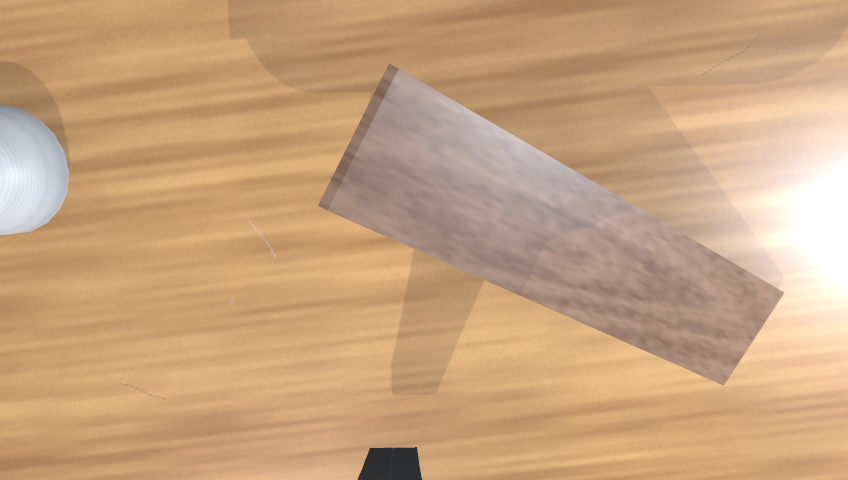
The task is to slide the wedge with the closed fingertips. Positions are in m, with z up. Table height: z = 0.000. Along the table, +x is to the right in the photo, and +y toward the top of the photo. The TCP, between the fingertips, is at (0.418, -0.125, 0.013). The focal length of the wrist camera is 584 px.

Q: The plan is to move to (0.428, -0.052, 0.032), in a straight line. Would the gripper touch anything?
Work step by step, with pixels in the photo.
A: Path of the gripper's tip: (394, 459) to (434, 182)
Height above the table: 0.013 m to 0.032 m
After 0.054 m, a finger hits the wedge at (451, 264).
Answer: Yes.
